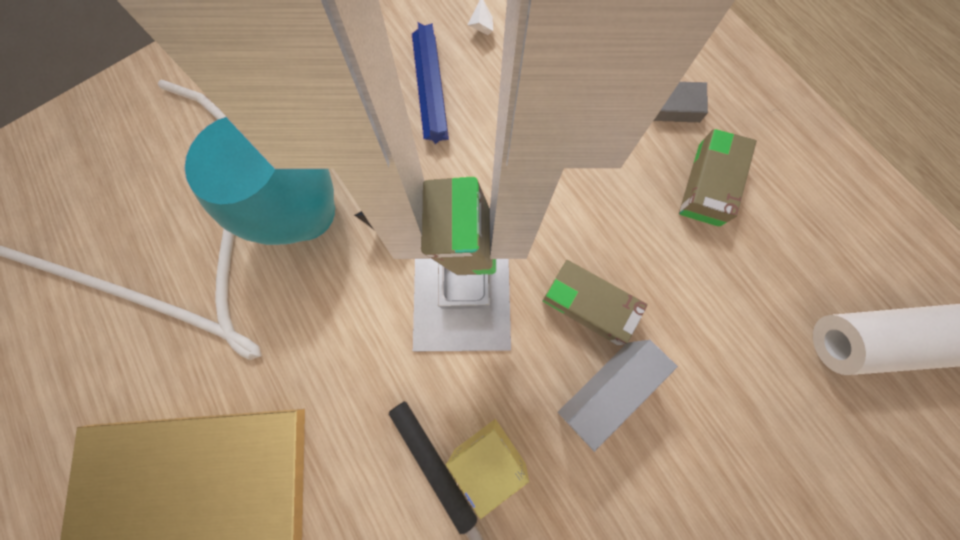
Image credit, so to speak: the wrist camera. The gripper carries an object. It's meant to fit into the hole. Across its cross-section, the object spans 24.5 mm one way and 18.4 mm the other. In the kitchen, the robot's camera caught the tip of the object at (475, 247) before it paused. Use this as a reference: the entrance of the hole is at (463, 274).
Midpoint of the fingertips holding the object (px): (460, 235)
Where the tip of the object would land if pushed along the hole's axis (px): (481, 270)
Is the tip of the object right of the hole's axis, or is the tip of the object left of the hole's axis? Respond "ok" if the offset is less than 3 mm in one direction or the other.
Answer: Right
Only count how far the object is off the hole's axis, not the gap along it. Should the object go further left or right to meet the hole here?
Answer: left
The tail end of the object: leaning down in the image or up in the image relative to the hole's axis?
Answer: Down
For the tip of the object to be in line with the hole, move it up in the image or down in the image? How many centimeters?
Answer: Down, 0.20 cm
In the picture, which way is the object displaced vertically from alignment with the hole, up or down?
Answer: Up
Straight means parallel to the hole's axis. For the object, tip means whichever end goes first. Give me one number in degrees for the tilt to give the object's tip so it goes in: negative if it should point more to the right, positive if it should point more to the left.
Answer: +5.2°
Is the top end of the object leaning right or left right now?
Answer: Left
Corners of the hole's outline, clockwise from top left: (443, 250), (482, 249), (483, 299), (443, 300)
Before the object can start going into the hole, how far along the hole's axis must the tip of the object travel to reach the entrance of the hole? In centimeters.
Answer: Hard to tell from nearly end-on: about 2.80 to 5.00 cm. A side view would settle it.
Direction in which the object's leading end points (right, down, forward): [0.17, 0.15, 0.97]
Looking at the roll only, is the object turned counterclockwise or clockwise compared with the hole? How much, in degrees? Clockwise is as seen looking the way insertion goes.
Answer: Clockwise, 0.4°
